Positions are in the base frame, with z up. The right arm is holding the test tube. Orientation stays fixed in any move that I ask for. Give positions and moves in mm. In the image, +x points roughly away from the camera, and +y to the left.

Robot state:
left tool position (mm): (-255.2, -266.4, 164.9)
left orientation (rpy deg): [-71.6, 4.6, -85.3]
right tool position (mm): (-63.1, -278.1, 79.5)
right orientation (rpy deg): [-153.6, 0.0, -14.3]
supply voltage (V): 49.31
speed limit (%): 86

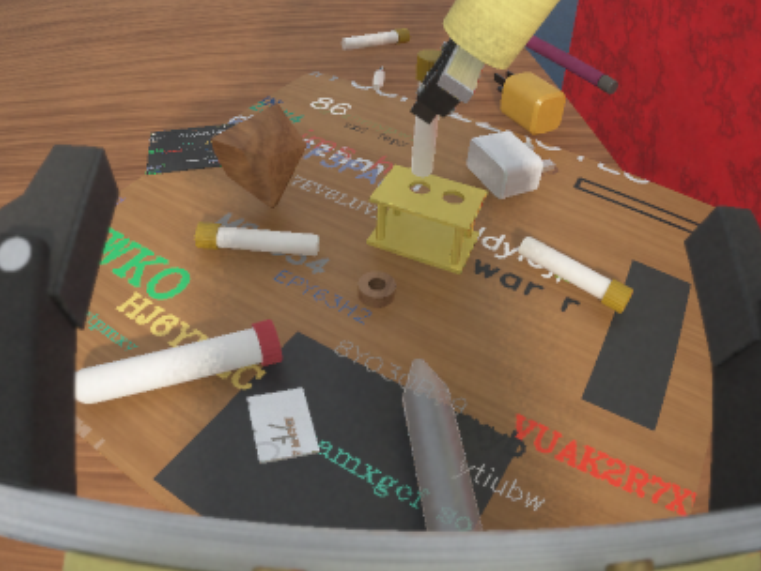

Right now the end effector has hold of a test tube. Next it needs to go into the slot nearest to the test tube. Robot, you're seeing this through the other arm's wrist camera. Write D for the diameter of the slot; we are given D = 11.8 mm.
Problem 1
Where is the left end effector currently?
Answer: (-255.2, -266.4, 164.9)
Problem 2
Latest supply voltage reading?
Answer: 49.31 V
